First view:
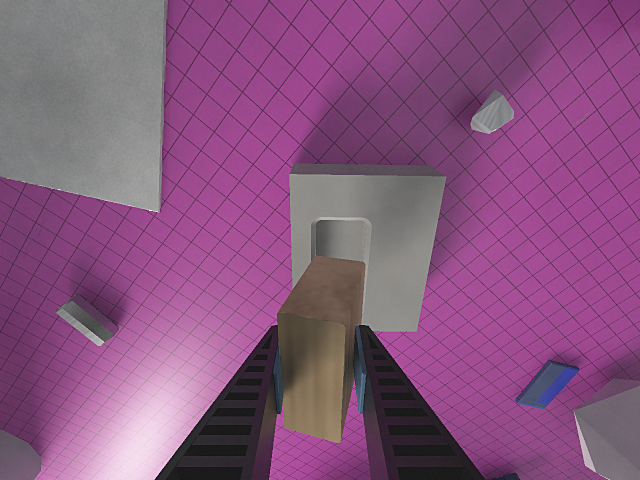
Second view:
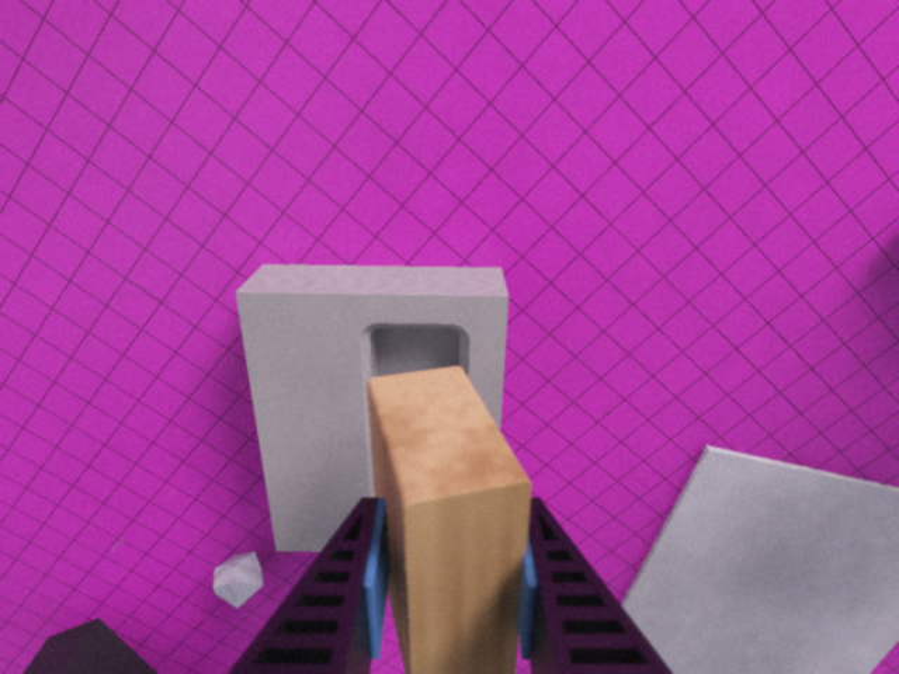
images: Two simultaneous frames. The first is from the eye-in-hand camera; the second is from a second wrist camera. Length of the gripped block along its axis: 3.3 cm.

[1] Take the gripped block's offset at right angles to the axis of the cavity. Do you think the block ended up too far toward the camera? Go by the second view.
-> Yes
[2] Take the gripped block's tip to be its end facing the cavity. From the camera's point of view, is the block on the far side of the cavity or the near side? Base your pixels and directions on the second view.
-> The near side
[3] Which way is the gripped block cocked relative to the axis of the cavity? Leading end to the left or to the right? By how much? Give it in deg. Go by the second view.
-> Left, 16 deg
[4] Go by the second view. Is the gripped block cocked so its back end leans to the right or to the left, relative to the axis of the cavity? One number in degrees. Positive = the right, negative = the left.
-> 16
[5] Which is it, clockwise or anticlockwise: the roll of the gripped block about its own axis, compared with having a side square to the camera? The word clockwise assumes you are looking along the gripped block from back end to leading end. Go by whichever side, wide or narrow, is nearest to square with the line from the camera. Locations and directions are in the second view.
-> Clockwise
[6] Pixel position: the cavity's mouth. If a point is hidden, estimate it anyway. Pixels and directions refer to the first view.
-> [339, 272]
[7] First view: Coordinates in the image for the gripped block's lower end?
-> [337, 311]
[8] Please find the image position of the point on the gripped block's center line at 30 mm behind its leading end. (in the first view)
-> [314, 374]
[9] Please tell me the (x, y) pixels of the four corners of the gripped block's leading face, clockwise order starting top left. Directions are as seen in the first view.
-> [313, 254], [365, 261], [358, 362], [314, 352]
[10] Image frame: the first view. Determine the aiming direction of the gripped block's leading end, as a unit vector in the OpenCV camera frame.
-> [0.27, -0.39, 0.88]
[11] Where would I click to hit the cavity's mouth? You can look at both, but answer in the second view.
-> [416, 421]
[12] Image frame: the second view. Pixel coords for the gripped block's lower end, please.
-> [418, 467]
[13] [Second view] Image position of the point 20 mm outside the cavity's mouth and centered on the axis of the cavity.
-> [410, 475]
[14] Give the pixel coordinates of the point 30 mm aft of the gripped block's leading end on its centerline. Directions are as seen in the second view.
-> [461, 589]
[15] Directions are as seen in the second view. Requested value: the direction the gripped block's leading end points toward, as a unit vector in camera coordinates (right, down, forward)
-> [-0.27, -0.43, 0.86]
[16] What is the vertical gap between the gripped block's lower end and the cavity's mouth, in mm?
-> 21.9 mm
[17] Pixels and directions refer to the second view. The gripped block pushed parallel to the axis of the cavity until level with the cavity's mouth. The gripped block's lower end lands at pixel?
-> [422, 408]
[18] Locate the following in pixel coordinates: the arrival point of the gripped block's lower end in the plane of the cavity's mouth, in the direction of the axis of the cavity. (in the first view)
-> [334, 279]
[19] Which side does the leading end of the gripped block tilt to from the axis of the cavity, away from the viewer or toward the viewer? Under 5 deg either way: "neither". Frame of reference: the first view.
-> neither
